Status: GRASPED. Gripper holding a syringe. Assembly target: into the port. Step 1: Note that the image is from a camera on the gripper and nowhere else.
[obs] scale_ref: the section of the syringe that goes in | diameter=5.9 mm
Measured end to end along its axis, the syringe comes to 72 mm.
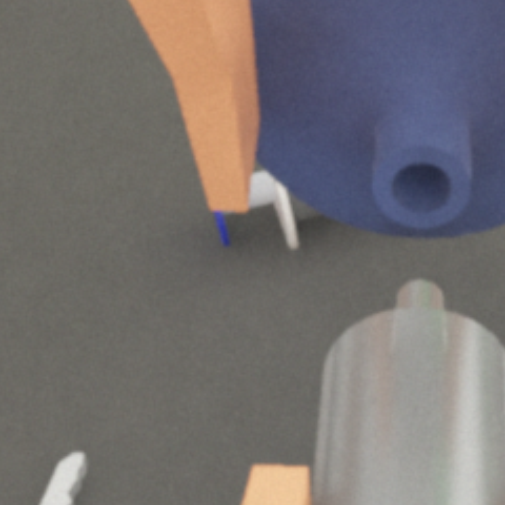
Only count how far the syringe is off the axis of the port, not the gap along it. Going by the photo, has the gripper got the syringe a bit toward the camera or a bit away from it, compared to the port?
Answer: A bit toward the camera, 3.3 mm.
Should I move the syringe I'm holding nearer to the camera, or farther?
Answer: I should move it farther.
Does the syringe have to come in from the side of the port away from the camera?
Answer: No
